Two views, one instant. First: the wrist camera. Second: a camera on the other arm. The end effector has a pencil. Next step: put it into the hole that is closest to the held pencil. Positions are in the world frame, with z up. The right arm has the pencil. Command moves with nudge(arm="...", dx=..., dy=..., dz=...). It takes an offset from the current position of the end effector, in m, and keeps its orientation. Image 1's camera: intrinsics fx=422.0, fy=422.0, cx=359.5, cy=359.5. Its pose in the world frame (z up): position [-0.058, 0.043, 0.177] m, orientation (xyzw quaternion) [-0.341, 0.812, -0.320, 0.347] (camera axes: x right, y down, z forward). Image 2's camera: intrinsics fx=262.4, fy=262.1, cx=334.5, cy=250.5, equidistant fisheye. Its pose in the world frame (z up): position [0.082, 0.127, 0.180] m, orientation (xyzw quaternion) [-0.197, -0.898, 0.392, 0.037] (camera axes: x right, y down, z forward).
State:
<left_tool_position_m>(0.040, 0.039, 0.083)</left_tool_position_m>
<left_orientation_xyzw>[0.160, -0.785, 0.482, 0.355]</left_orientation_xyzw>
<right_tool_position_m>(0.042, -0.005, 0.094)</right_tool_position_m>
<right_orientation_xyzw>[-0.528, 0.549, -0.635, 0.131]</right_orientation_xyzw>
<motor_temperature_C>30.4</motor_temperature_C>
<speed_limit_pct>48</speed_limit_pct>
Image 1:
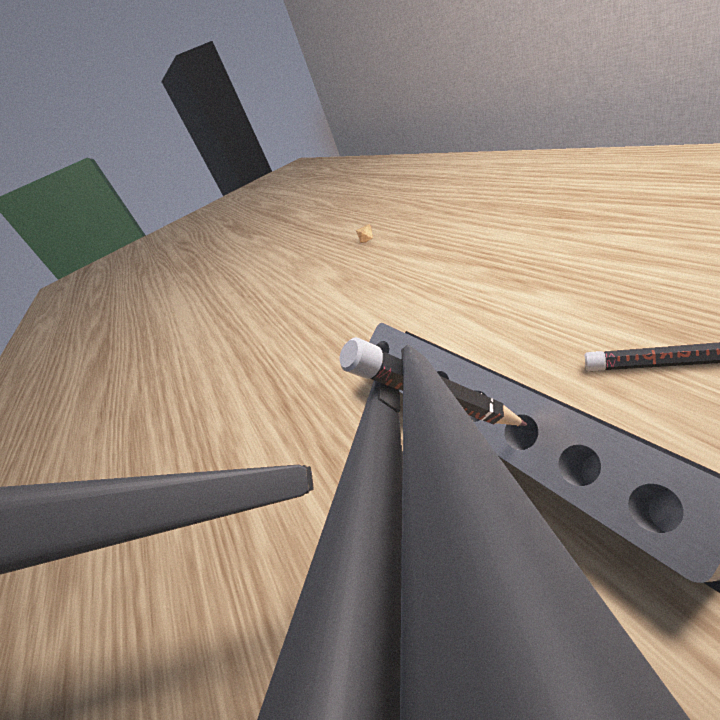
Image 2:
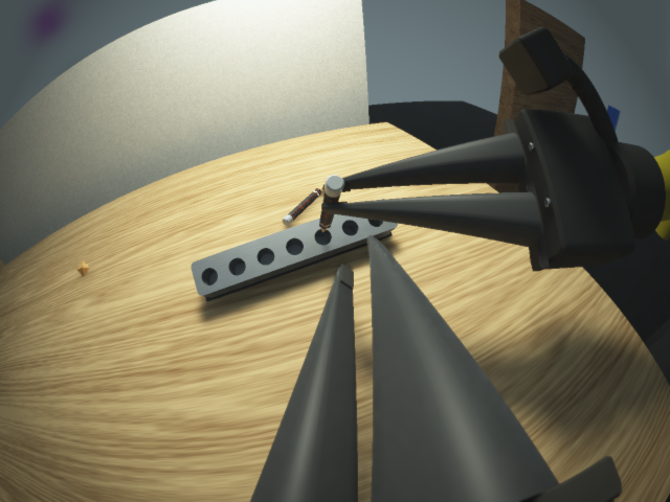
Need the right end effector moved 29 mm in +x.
nudge(arm="right", dx=0.029, dy=0.000, dz=0.000)
